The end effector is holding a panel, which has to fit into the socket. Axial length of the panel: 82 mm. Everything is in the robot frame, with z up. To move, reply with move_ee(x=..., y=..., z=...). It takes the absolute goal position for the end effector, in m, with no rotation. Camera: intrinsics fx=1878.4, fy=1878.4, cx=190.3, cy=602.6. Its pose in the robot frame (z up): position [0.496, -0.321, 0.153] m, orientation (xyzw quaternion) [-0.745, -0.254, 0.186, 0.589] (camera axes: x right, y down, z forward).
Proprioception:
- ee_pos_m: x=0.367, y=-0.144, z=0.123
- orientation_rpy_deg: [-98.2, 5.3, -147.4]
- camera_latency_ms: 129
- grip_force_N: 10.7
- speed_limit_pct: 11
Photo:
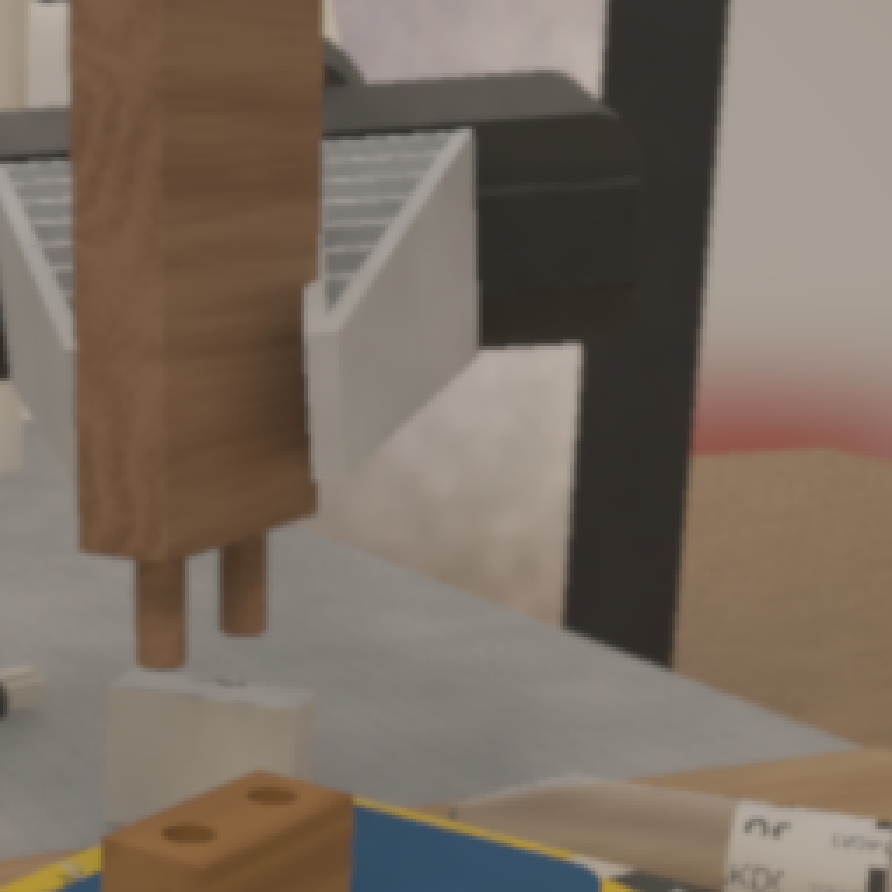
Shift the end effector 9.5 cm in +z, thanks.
move_ee(x=0.367, y=-0.144, z=0.218)
